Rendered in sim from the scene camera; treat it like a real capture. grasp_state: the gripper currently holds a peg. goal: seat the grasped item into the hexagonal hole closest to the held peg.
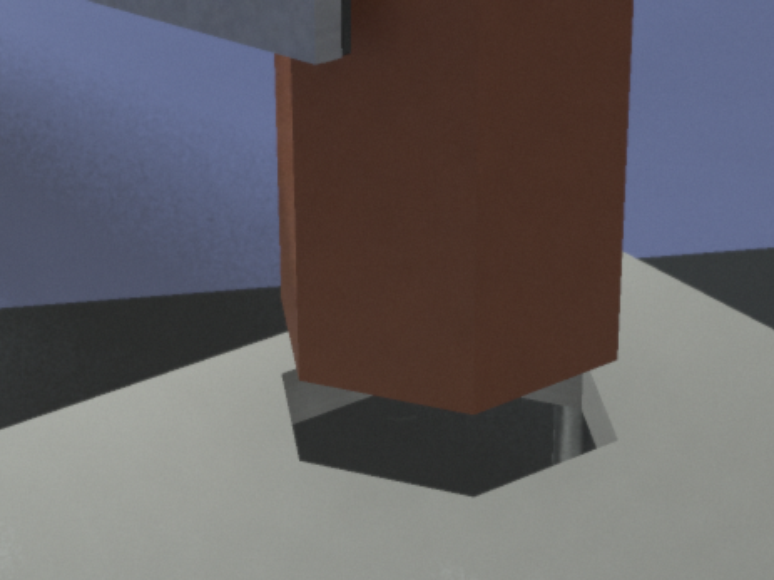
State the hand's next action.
It's lined up and straight, so guide it straight in.
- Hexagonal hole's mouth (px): (446, 406)
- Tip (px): (445, 328)
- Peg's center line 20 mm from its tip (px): (447, 168)
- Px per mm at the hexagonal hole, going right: 8.5
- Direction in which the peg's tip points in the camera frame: [0.00, 0.84, 0.54]
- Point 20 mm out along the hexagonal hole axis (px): (448, 251)
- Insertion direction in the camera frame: [0.00, 0.84, 0.54]
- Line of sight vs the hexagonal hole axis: 61°
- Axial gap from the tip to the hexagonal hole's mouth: 0.0102 m
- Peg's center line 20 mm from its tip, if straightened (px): (447, 168)
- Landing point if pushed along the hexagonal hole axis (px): (444, 405)
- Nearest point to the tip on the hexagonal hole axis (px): (447, 328)
